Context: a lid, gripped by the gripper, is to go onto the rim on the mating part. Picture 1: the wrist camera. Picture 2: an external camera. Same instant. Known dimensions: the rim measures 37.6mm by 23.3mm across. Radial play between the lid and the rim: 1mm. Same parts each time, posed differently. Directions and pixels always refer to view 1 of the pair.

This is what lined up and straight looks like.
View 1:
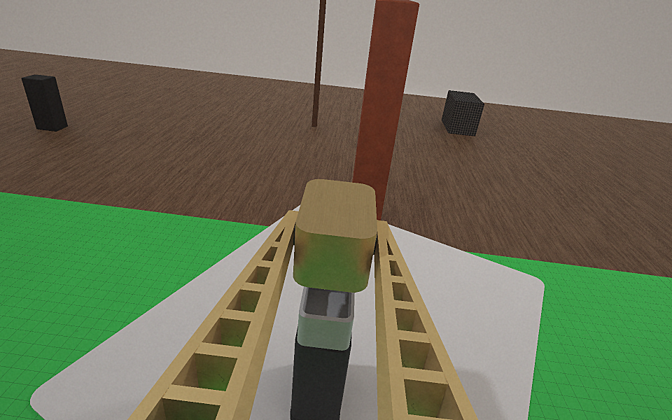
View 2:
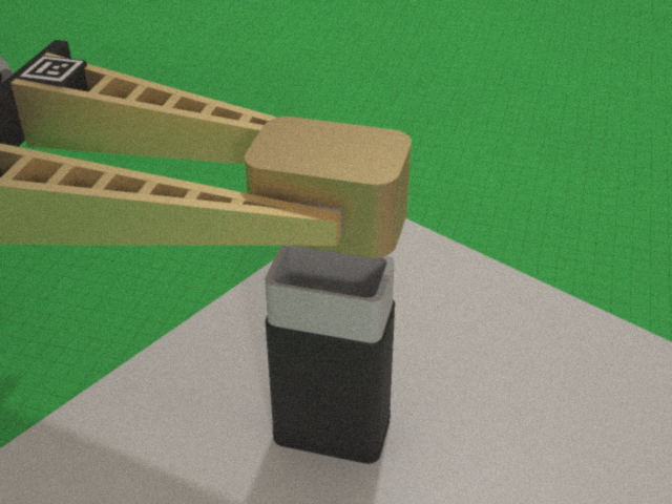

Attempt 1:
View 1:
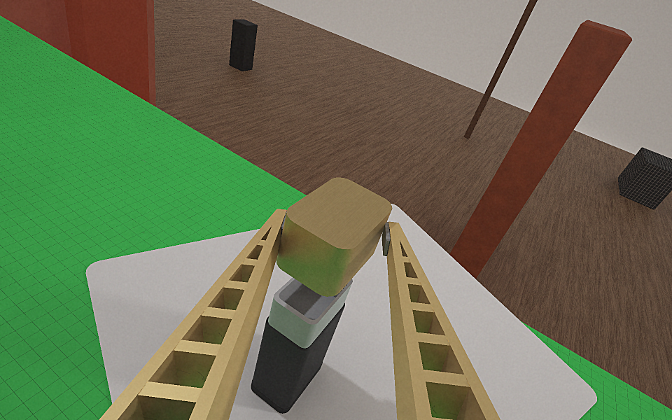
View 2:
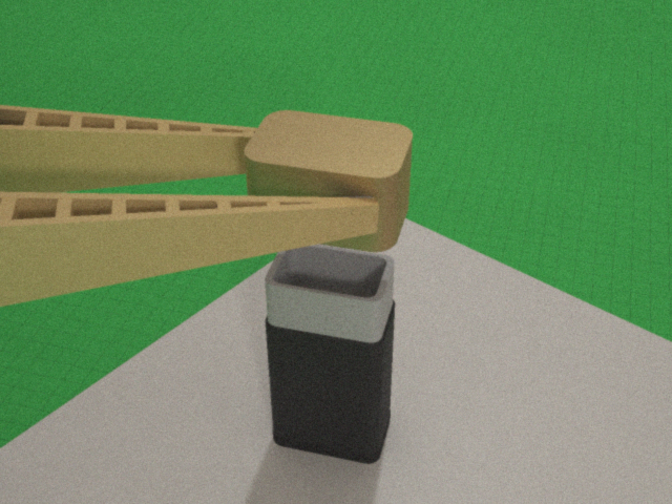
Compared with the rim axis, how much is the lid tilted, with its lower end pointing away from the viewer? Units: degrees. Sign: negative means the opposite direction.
0

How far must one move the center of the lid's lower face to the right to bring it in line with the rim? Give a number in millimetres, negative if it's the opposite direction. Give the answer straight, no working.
-0.9

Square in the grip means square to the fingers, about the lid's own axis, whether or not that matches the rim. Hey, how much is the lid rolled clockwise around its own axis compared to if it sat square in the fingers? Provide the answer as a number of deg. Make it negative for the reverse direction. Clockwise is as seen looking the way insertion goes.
27

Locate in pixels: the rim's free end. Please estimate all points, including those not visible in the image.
(315,287)

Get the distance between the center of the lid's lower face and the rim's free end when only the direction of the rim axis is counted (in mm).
21.8 mm

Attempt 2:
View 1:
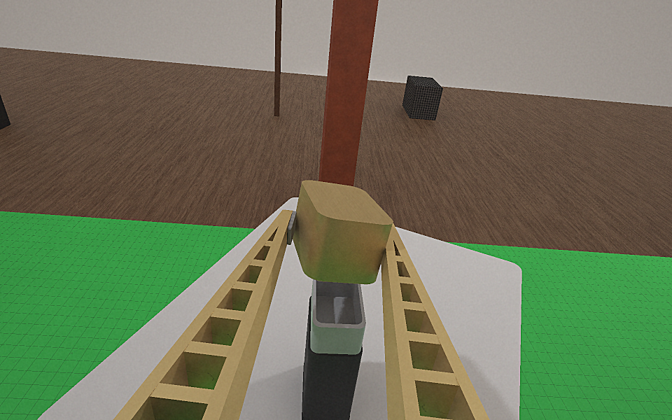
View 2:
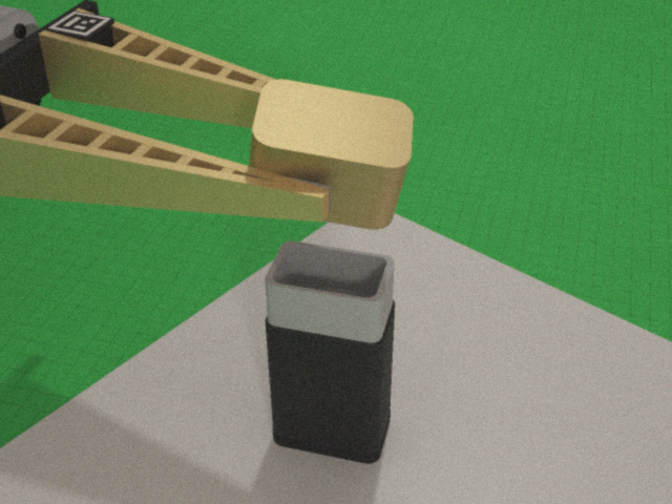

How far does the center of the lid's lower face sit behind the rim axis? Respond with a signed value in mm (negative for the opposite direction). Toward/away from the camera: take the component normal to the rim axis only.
-4.5

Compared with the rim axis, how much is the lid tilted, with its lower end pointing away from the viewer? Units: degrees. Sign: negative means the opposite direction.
-12

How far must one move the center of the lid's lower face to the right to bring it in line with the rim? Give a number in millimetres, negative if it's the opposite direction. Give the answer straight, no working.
5.4

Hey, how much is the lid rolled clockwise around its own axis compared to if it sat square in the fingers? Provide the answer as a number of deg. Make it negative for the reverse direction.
-17

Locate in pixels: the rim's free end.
(337,296)

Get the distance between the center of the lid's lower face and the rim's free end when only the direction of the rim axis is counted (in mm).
27.2 mm

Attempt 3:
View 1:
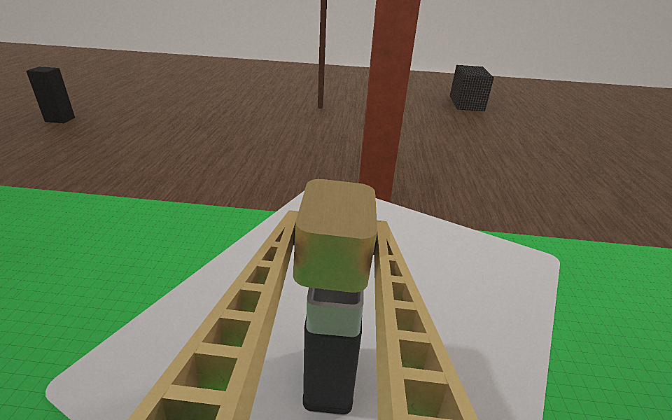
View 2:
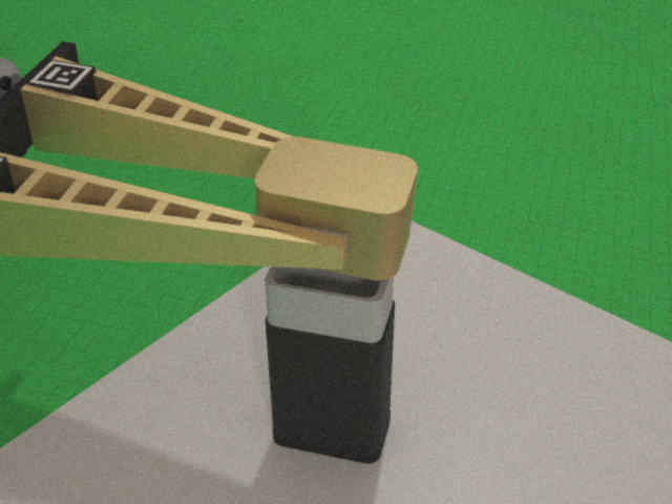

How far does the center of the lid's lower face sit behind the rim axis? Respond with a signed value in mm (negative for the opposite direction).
0.8

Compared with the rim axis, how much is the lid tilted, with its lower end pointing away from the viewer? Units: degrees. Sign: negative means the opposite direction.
-3

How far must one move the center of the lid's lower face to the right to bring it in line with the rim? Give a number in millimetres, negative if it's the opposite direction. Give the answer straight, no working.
2.5

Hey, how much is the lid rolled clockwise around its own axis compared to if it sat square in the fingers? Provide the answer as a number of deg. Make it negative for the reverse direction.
0

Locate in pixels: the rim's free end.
(337,275)

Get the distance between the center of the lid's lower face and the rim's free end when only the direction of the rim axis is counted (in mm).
10.3 mm
